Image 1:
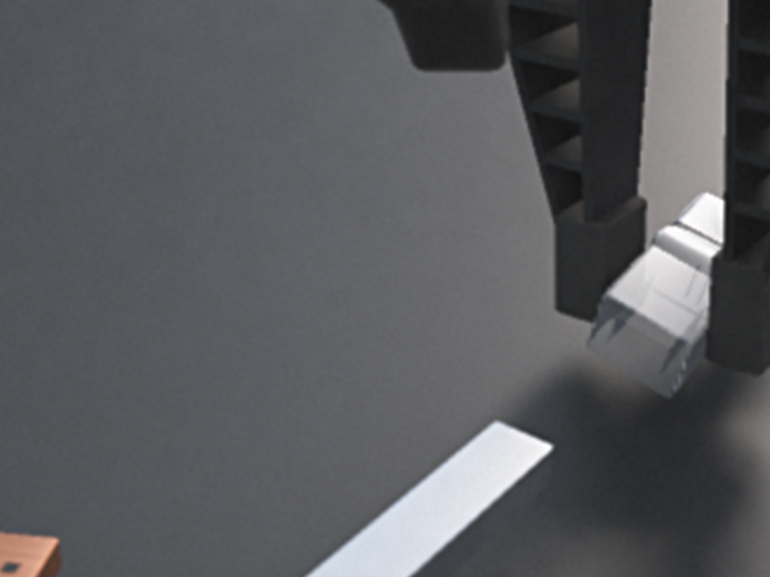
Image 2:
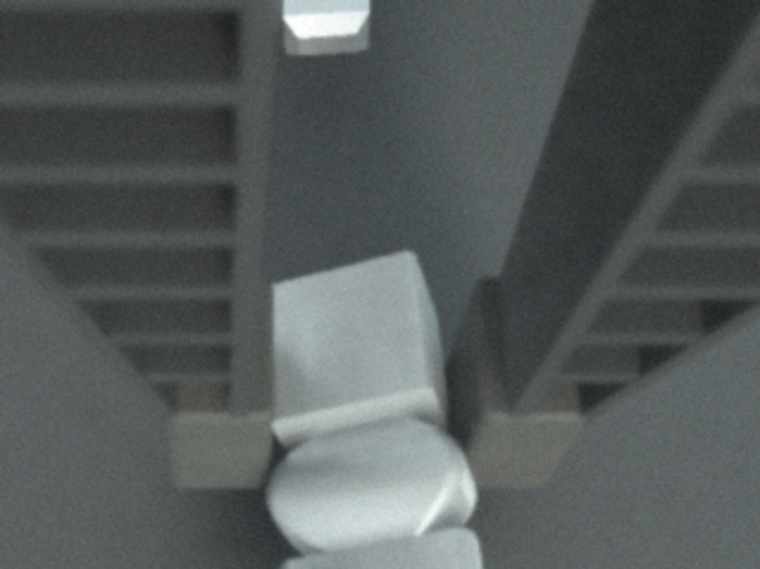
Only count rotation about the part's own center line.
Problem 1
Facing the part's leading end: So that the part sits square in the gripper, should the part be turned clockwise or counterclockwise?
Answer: counterclockwise
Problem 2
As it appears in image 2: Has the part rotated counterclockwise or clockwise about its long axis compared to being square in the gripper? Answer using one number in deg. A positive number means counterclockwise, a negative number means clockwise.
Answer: 19.2
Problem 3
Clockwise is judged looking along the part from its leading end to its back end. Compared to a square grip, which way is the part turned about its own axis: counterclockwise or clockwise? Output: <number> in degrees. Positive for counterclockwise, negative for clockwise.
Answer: -19.2
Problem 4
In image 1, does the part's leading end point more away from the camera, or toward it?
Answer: toward
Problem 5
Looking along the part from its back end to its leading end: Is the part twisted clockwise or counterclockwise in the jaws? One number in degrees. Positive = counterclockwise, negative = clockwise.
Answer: 19.2
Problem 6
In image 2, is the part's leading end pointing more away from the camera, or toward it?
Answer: away
